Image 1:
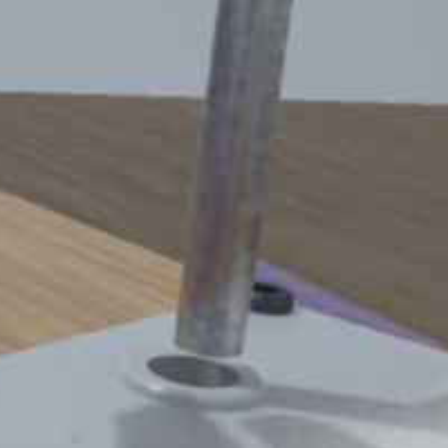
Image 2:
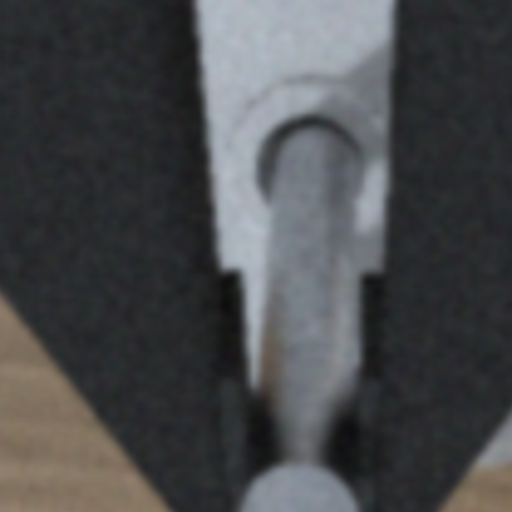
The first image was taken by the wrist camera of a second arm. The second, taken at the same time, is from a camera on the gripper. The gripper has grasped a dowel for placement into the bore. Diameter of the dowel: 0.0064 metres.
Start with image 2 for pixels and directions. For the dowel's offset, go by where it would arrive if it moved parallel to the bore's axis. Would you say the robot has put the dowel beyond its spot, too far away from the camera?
No
